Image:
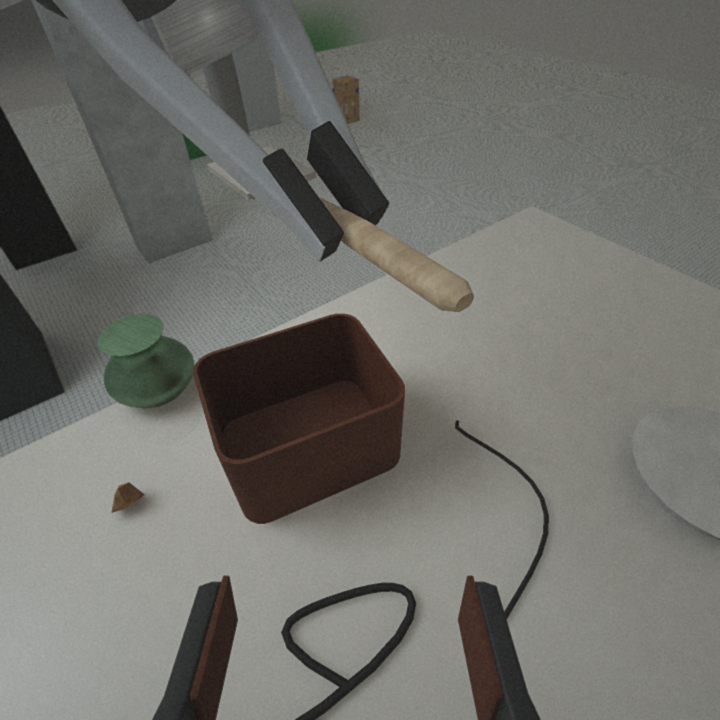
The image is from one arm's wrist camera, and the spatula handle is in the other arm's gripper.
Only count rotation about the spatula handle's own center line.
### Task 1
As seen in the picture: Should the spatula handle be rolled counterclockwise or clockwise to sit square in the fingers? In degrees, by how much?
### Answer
counterclockwise, 12°
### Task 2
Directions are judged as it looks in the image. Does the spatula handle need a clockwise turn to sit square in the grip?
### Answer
no
